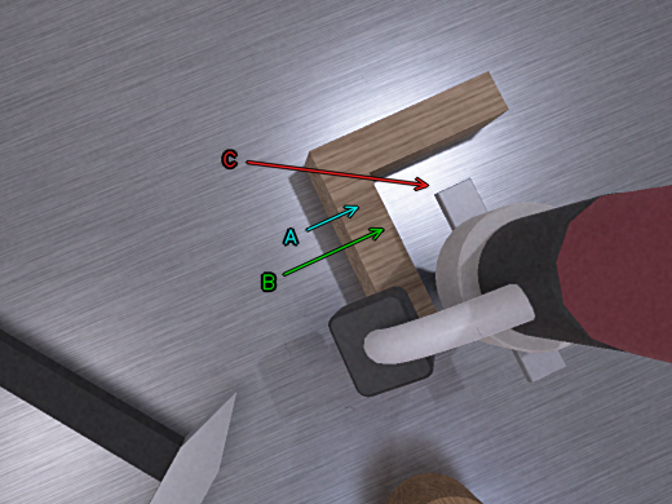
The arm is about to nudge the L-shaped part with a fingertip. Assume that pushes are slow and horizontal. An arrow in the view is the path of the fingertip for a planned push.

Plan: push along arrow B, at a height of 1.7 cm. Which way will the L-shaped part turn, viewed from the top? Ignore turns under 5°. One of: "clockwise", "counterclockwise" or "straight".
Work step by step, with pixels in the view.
The push goes from (284, 274) to (381, 229).
In the view, it goes mostly right.
The center of mass is at (390, 189).
The push's line passes below the center of mass.
Pushing right, below the center of mass, turns it counterclockwise.
Answer: counterclockwise
